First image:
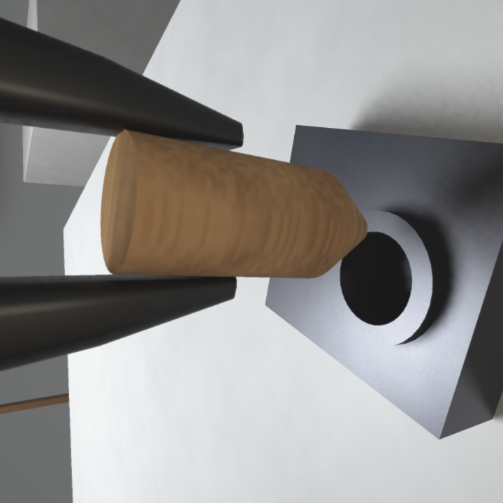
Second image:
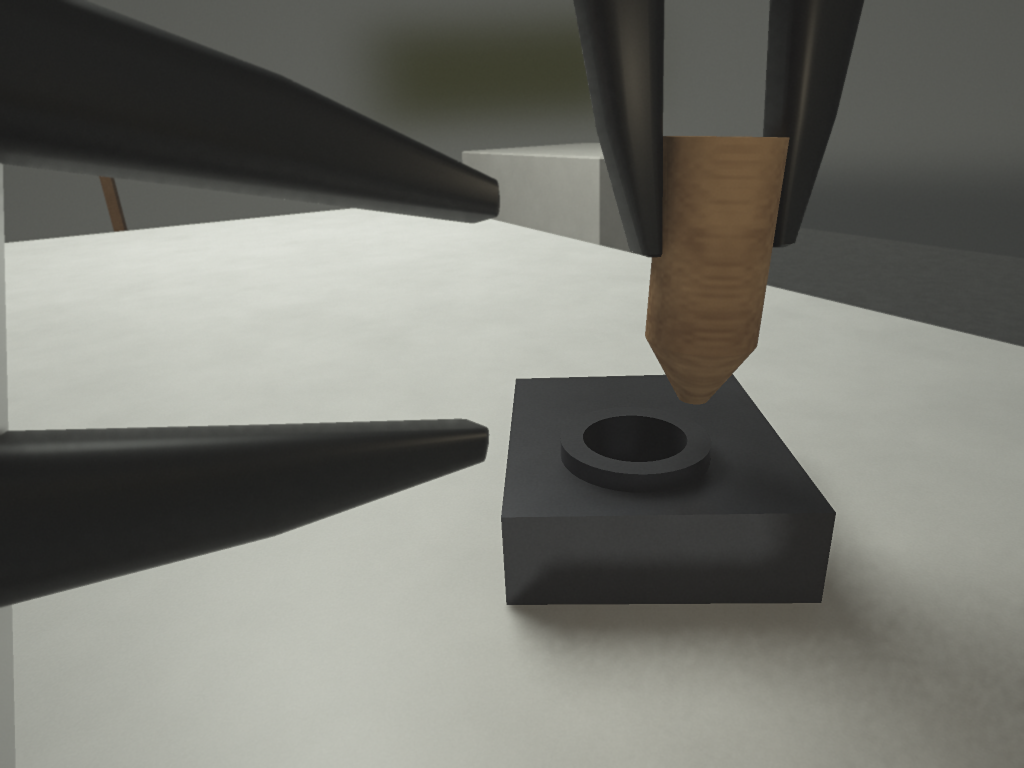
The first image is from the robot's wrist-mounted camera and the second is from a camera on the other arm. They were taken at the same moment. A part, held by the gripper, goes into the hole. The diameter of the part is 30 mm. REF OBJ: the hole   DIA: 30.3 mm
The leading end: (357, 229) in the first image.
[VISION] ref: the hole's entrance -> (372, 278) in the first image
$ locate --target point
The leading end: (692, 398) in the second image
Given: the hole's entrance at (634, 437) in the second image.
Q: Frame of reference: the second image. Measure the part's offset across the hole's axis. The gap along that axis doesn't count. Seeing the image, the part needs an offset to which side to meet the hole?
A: The left
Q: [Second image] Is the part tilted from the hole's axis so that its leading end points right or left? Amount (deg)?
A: 3 deg left
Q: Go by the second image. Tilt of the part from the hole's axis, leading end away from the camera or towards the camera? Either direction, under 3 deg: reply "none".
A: none
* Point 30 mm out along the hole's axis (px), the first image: (298, 282)
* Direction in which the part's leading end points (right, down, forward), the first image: [0.85, 0.05, 0.52]
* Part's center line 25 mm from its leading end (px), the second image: (703, 314)
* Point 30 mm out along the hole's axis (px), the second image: (636, 340)
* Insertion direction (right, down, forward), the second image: [0.05, 0.93, 0.37]
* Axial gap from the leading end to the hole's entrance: 12 mm
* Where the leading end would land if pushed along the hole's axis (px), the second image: (690, 436)
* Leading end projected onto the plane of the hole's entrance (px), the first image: (385, 229)
